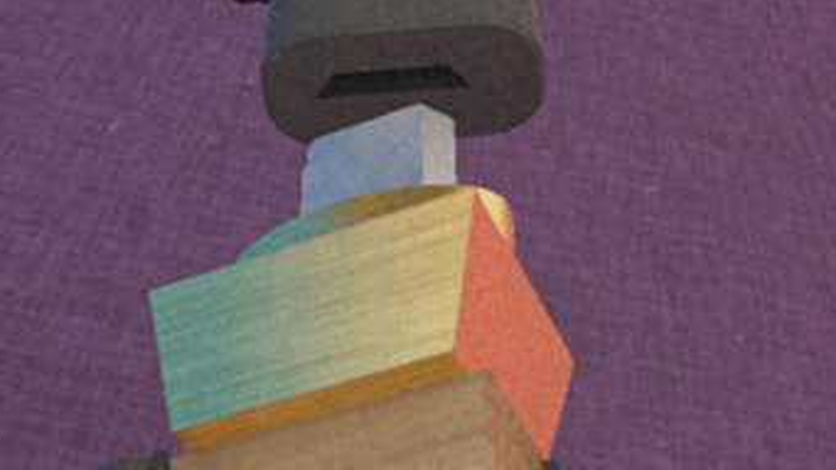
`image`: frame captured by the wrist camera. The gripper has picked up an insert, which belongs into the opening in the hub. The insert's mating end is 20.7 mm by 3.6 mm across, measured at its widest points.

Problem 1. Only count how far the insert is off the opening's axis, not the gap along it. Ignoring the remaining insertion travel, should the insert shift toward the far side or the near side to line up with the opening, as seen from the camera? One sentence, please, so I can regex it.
It should shift toward the far side.
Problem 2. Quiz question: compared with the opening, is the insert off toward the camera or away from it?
Toward it
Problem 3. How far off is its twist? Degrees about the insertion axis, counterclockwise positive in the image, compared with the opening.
+19.0
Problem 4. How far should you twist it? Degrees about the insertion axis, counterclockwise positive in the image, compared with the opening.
-19.0
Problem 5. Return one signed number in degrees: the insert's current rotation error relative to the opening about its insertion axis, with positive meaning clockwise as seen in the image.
-19.0
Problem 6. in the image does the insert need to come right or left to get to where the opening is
right
